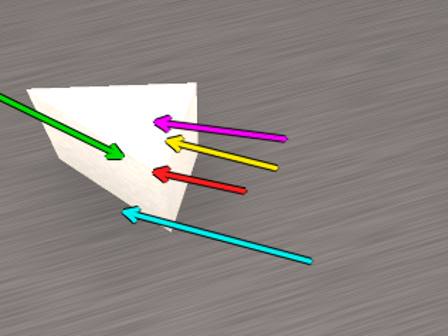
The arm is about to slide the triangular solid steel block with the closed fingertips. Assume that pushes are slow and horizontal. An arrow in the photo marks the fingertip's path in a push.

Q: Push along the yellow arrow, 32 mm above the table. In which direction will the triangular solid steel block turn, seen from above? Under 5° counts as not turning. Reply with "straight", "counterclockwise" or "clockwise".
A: straight
